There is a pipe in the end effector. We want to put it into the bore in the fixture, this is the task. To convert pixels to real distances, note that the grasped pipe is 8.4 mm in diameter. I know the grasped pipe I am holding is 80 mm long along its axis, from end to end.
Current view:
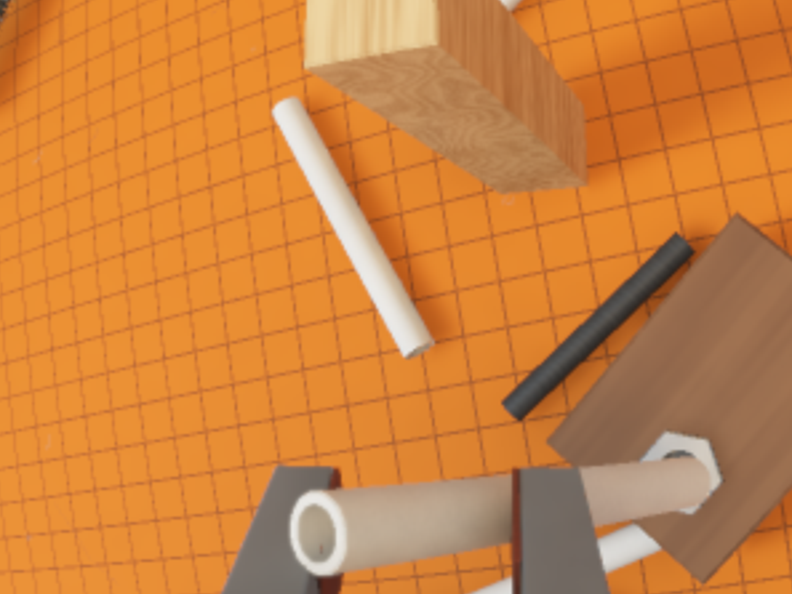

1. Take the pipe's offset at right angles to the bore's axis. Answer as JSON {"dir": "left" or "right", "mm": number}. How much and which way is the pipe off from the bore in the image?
{"dir": "right", "mm": 5.2}
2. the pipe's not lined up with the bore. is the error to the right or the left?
to the right
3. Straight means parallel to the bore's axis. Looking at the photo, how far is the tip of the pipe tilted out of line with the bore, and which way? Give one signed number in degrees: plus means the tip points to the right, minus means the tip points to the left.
20°
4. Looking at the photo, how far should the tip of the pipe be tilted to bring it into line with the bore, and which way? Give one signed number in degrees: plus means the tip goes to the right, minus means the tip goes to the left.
-20°
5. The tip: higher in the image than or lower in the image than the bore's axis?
higher
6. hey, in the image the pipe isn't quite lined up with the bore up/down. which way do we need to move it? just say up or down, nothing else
down
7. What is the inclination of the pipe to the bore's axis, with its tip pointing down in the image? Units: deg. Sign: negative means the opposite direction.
+1
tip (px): (688, 481)
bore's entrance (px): (679, 472)
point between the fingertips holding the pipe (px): (427, 507)
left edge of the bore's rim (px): (656, 472)
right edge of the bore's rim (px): (702, 473)
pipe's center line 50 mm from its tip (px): (503, 509)
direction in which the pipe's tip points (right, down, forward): [0.62, 0.04, 0.78]
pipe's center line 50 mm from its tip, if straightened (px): (638, 521)
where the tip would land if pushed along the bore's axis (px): (704, 468)
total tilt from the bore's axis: 20°
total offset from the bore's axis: 5.2 mm
